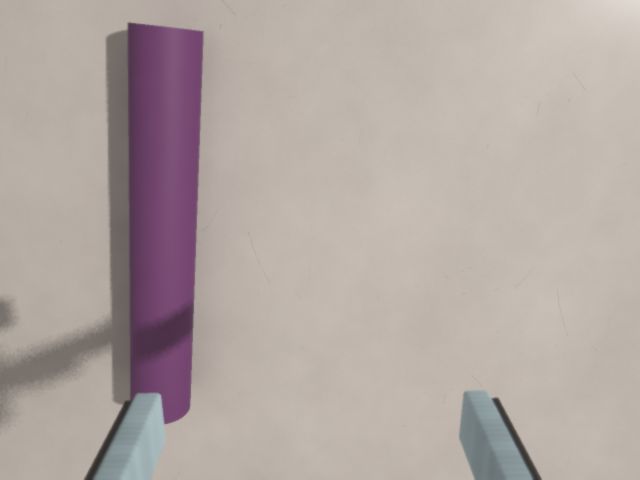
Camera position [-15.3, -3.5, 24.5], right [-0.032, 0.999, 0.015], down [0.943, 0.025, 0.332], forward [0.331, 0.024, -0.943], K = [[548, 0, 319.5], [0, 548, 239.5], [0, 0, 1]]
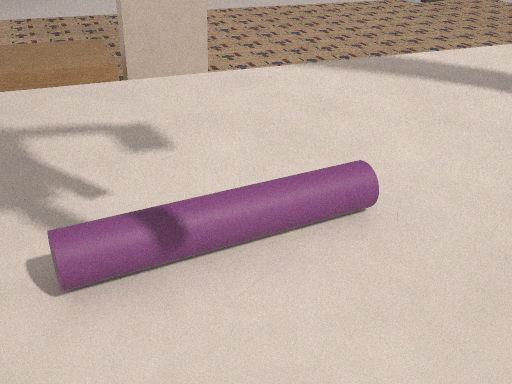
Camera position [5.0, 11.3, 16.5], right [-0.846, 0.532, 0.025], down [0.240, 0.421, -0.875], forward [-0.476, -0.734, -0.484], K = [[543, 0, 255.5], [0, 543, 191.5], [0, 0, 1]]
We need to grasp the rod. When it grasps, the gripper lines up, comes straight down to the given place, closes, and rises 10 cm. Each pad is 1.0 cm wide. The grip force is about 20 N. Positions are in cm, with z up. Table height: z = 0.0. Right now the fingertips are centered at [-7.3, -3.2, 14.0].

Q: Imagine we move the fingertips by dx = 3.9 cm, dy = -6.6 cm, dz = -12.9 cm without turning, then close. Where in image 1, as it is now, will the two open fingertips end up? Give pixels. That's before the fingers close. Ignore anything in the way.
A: [96, 309] and [241, 308]

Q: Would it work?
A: Yes.
